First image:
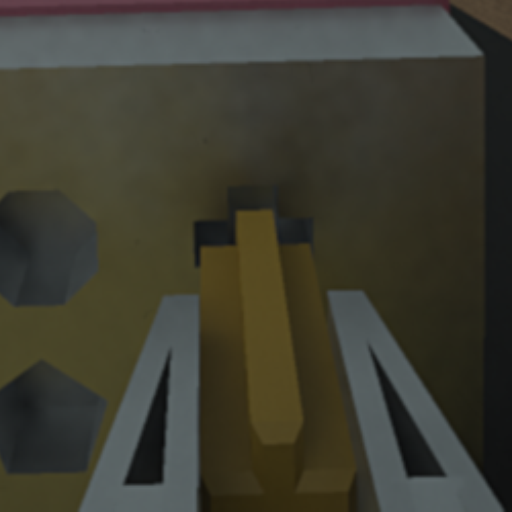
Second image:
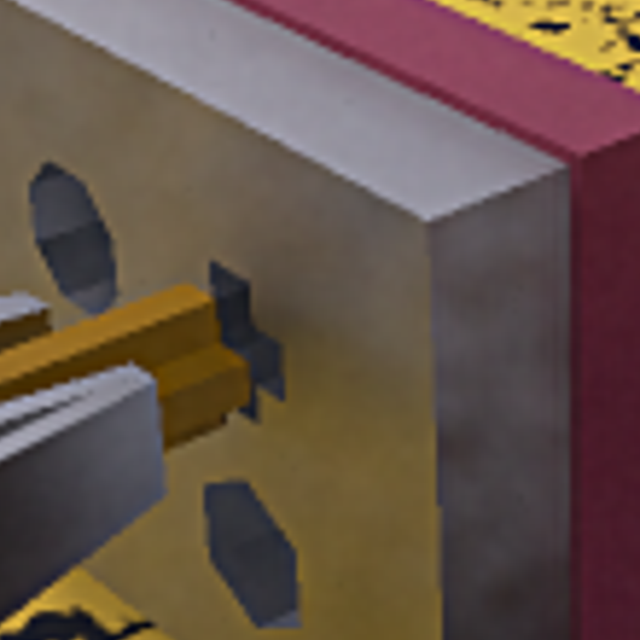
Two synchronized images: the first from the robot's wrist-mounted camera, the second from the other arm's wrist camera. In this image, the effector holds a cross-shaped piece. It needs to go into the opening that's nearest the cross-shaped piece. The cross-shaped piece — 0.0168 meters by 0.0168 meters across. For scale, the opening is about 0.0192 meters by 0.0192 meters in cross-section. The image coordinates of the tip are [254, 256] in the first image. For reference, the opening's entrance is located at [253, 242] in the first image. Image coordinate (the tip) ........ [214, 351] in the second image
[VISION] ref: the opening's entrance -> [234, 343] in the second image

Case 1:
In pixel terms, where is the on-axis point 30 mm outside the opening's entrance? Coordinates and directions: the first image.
[273, 446]
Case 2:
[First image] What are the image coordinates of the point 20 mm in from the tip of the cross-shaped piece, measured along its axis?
[267, 383]
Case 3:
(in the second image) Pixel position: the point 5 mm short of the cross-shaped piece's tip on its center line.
[178, 365]
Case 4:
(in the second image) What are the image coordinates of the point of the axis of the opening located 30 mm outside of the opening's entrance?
[5, 436]
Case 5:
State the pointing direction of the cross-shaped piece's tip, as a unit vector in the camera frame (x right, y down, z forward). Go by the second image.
[0.72, -0.32, 0.62]
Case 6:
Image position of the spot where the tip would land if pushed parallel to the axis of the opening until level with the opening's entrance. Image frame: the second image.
[234, 343]
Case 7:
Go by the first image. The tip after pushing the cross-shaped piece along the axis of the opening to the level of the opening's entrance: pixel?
[253, 242]
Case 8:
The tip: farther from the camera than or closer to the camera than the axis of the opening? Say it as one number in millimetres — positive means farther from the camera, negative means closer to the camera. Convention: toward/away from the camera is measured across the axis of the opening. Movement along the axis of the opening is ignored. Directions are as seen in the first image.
0.0
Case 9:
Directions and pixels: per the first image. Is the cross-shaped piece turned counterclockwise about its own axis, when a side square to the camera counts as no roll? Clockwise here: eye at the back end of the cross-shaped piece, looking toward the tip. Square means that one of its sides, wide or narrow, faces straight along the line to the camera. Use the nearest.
No
